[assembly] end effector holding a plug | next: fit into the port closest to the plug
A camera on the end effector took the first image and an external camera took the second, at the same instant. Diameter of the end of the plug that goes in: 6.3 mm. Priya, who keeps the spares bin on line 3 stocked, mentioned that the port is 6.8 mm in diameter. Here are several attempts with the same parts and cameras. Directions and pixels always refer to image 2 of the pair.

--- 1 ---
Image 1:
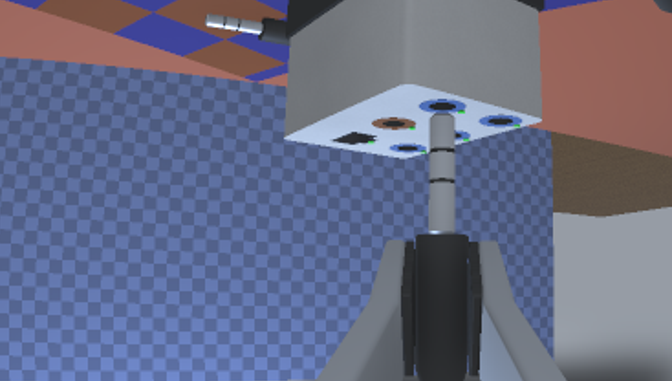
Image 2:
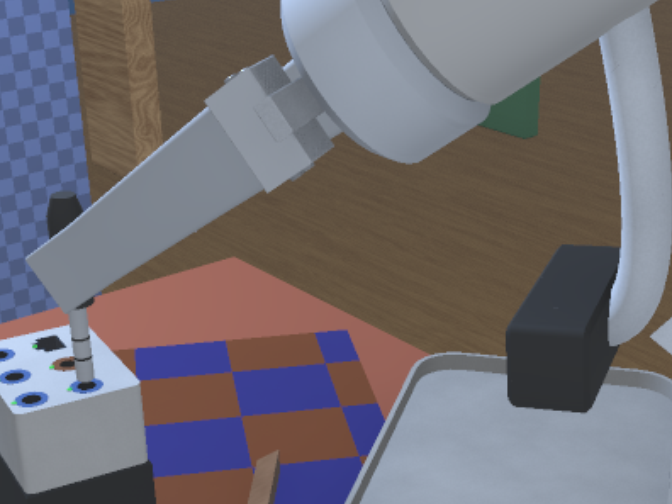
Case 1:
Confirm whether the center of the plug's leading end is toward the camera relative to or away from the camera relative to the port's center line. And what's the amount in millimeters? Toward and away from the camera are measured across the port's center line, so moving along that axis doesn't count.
0.0 mm

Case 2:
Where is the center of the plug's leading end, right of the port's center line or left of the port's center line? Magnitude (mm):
0.0 mm
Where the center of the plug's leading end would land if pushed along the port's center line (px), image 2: (86, 385)

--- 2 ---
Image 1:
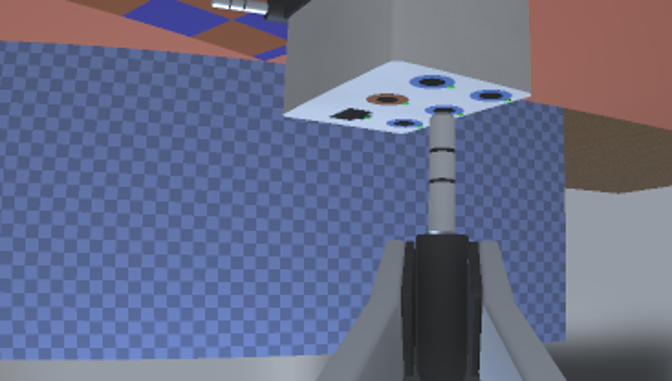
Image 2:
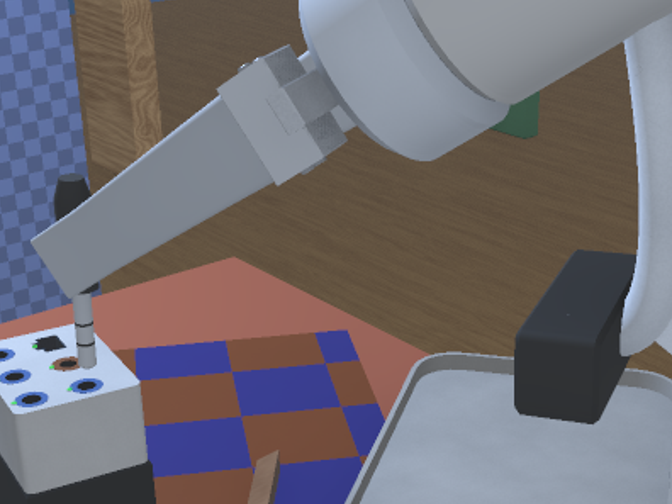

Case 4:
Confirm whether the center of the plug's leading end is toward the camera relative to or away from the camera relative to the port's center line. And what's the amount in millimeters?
Toward, 4.2 mm

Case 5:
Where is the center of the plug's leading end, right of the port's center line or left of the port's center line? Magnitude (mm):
Right, 1.2 mm
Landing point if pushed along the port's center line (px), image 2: (90, 390)
